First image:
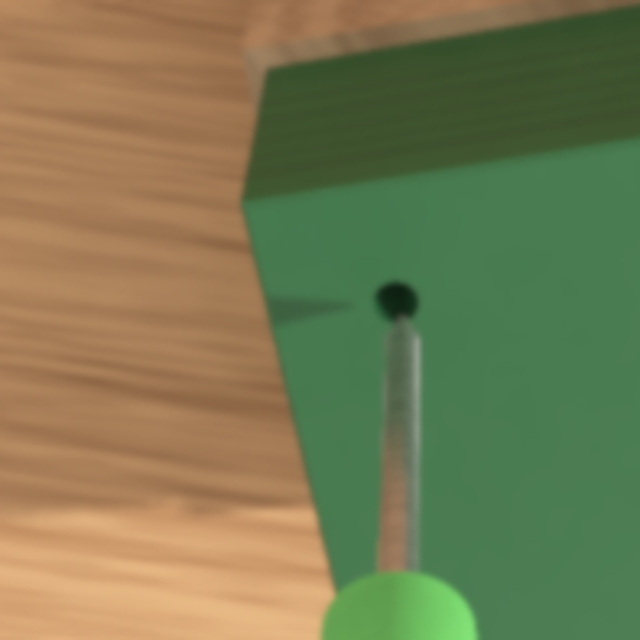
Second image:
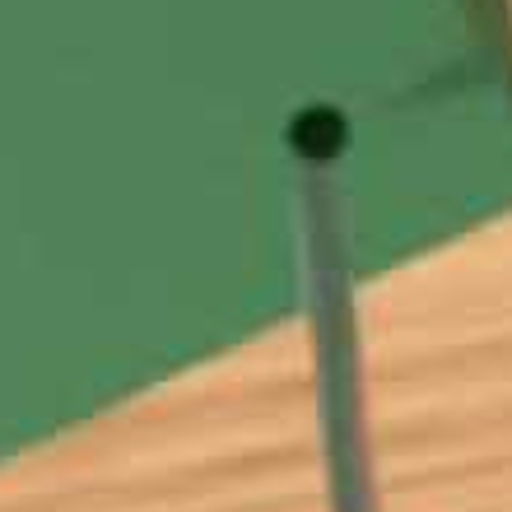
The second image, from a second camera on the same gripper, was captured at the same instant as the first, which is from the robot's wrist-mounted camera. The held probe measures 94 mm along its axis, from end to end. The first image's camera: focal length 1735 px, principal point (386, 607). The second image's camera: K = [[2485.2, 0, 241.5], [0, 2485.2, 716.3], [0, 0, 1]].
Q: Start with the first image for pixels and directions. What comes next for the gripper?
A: It's lined up and straight, so push it straight in.
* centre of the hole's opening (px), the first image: (396, 302)
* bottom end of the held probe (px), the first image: (402, 316)
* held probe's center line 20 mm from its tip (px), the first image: (400, 468)
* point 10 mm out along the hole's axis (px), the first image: (394, 371)
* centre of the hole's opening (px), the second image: (319, 134)
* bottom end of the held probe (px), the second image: (314, 161)
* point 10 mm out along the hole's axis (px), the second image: (331, 234)
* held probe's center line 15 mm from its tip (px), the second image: (332, 322)
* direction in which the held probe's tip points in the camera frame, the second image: [-0.04, -0.66, 0.75]
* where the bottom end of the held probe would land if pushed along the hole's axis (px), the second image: (311, 138)
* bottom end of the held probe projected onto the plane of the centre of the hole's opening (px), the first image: (402, 301)
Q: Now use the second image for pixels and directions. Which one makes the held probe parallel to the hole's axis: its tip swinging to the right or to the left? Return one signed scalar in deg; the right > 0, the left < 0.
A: 0
